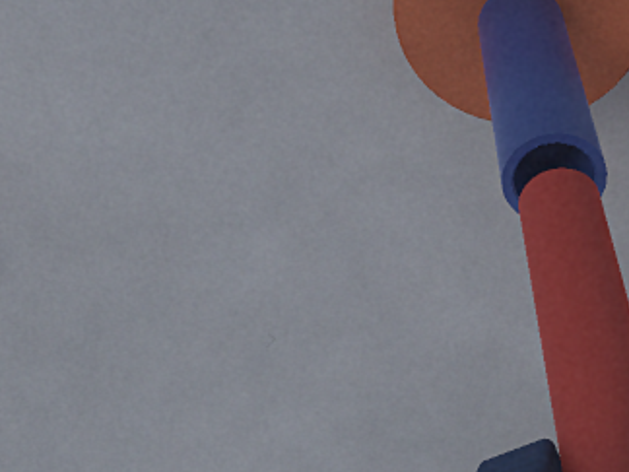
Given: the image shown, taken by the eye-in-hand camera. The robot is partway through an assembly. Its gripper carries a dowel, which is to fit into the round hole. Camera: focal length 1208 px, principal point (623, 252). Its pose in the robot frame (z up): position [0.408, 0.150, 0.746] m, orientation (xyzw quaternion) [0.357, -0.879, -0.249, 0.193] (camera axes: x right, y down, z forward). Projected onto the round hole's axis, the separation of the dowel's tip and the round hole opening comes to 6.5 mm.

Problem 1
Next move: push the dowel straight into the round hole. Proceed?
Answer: Yes. It's lined up and straight, so guide it straight in.
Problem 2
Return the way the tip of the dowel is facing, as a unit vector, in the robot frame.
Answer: [0.00, 0.00, -1.00]
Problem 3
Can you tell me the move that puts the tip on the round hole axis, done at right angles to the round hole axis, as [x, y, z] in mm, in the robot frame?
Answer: [0.0, 0.0, 0.0]
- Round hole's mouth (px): (554, 179)
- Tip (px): (559, 203)
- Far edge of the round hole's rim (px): (561, 212)
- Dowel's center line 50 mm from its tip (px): (613, 449)
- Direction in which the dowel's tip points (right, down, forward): [-0.16, -0.58, 0.80]
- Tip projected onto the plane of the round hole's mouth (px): (554, 179)
